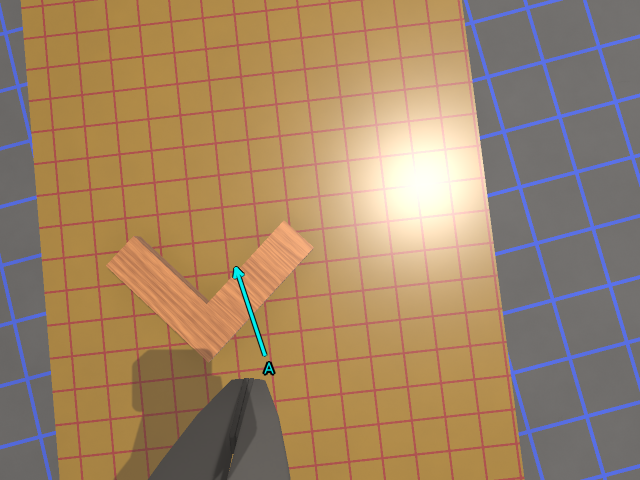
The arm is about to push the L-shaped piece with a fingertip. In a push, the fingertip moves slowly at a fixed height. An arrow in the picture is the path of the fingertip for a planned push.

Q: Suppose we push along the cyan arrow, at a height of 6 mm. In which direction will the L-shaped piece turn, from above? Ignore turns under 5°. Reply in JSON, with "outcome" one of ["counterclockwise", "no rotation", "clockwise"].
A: {"outcome": "counterclockwise"}
